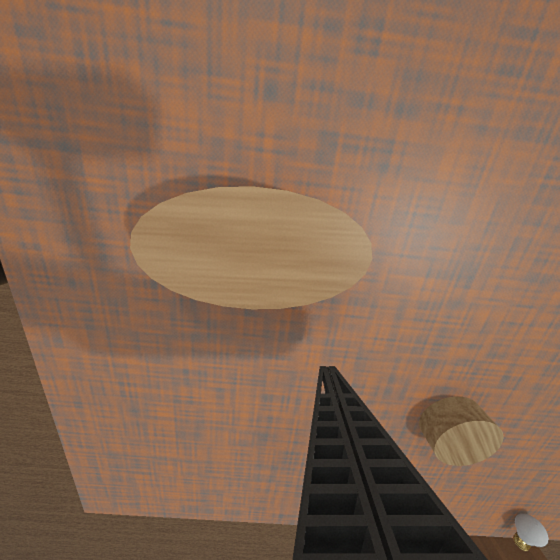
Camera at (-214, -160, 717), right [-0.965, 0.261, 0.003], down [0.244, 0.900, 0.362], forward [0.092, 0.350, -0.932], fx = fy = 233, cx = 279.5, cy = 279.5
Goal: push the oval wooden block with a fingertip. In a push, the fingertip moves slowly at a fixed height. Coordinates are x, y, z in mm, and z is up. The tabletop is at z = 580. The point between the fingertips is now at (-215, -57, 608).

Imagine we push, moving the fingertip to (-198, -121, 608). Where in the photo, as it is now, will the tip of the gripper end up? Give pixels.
(268, 278)

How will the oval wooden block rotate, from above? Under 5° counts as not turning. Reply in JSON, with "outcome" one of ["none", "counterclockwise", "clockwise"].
{"outcome": "none"}
